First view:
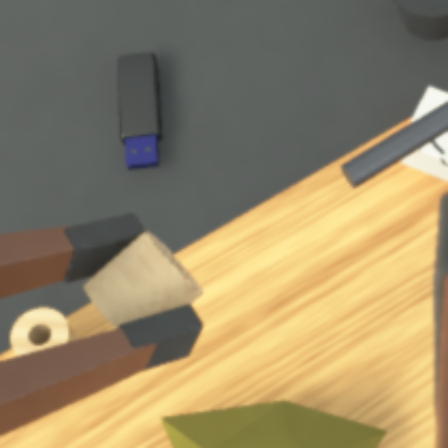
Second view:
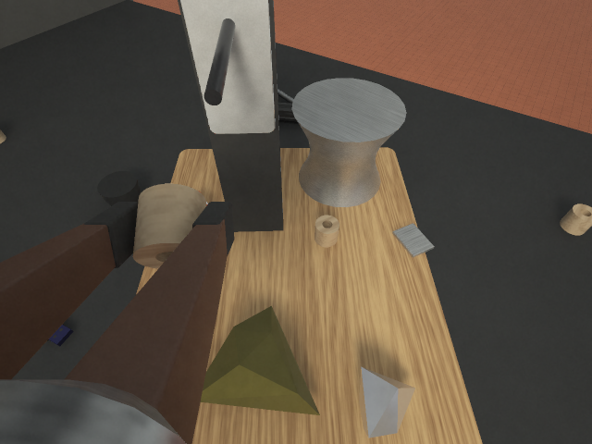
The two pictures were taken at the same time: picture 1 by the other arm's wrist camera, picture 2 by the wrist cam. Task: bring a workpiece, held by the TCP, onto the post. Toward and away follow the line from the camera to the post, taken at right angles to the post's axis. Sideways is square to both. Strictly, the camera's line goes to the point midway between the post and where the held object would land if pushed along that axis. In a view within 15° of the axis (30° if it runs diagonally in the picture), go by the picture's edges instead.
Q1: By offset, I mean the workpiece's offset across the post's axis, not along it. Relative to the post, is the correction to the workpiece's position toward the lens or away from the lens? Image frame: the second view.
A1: Toward the lens

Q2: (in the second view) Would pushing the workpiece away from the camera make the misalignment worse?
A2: Yes

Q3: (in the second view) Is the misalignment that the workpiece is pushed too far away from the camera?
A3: Yes

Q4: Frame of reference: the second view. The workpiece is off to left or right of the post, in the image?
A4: Left

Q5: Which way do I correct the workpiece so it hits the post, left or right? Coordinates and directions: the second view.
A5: right

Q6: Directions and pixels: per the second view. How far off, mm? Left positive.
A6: 4.7 mm

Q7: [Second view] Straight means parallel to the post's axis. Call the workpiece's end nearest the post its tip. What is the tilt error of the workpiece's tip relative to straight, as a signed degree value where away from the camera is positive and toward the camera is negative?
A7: -9°

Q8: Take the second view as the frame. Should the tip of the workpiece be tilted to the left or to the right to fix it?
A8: The tip should be tilted to the right.

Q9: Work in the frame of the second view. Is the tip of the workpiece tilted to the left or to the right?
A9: The tip is tilted to the left.
